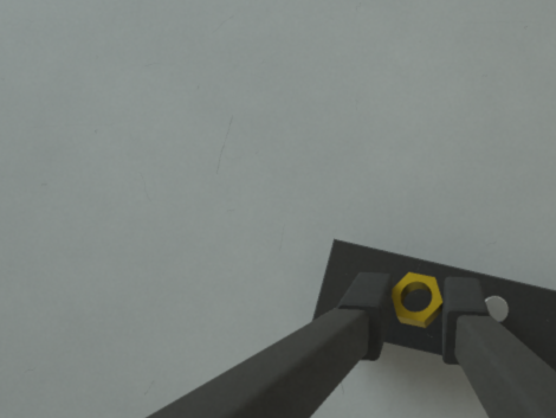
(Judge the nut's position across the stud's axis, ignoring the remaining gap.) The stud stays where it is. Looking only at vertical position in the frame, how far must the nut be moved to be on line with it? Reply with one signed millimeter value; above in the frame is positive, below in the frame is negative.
-1.5 mm
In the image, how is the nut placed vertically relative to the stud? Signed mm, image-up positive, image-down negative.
+1.5 mm
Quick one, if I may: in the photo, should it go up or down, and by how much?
Down, 1.5 mm
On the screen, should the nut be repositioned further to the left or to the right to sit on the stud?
It should be repositioned further to the right.
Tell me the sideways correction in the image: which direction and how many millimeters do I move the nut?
Right, 22.2 mm
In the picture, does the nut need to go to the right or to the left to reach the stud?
It needs to go to the right.
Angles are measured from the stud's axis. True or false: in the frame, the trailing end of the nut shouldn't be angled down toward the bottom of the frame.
False
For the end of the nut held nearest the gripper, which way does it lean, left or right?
left
